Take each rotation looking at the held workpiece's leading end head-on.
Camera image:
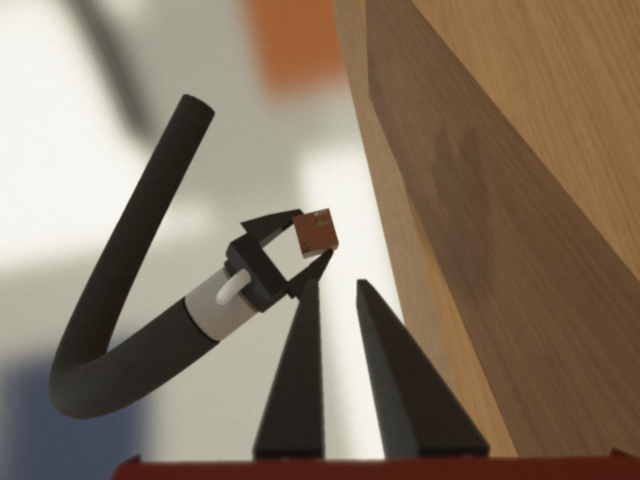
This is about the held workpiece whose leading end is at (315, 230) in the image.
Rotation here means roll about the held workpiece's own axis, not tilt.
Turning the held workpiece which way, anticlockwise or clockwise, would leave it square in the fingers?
Anticlockwise
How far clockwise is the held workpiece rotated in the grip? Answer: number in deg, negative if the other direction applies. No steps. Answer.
23
